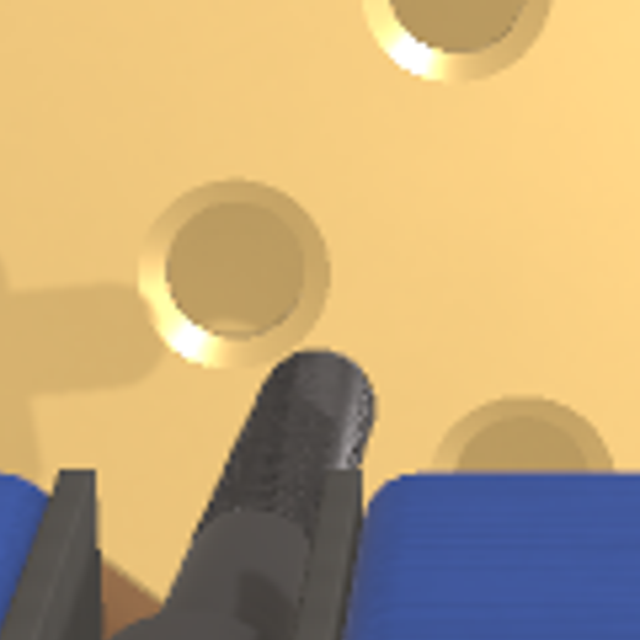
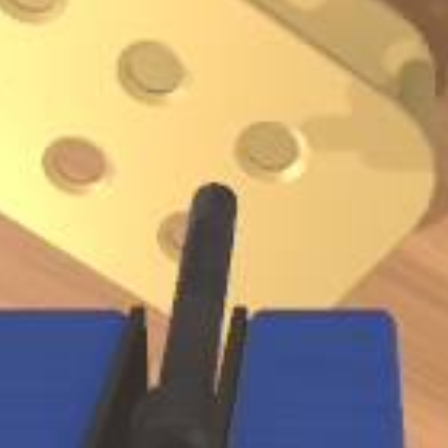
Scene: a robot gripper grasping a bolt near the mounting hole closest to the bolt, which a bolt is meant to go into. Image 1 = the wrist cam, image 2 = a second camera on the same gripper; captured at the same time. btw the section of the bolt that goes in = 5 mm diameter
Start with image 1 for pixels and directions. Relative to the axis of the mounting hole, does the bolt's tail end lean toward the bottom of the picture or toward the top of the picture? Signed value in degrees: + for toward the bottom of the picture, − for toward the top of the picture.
3
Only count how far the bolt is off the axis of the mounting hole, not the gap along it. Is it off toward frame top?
No
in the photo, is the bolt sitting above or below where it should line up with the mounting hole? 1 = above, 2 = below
2
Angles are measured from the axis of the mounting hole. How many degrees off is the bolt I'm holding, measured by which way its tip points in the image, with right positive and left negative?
4°
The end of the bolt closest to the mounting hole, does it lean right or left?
It leans right.
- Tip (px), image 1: (318, 403)
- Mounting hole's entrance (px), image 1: (234, 274)
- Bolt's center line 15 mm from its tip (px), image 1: (268, 531)
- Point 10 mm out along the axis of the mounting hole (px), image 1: (217, 326)
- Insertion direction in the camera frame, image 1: [-0.06, -0.05, 1.00]
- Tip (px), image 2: (215, 201)
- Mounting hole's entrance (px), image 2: (271, 152)
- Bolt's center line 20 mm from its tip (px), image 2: (196, 321)
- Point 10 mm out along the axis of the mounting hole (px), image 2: (261, 202)
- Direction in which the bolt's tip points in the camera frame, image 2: [-0.02, -0.42, 0.91]
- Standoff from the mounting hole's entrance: 13.4 mm
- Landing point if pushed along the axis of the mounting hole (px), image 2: (233, 133)
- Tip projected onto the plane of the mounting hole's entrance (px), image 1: (331, 326)
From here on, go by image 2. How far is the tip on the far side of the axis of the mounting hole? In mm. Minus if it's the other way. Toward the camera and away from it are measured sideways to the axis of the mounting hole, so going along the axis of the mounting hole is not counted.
-1.4
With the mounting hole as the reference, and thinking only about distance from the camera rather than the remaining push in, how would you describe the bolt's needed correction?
Further from the camera
